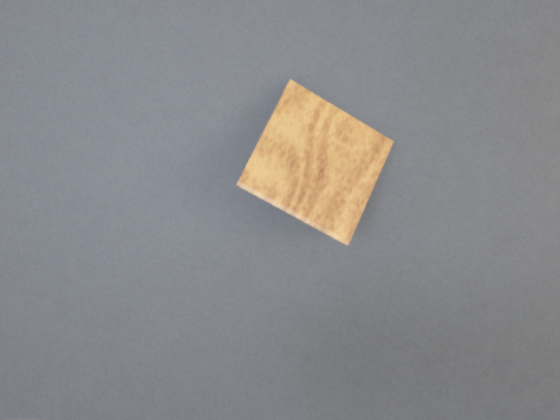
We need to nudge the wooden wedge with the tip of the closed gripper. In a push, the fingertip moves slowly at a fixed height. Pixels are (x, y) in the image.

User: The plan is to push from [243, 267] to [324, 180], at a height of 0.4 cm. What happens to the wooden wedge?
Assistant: It slides, and turns counterclockwise by about 25° (seen from above).
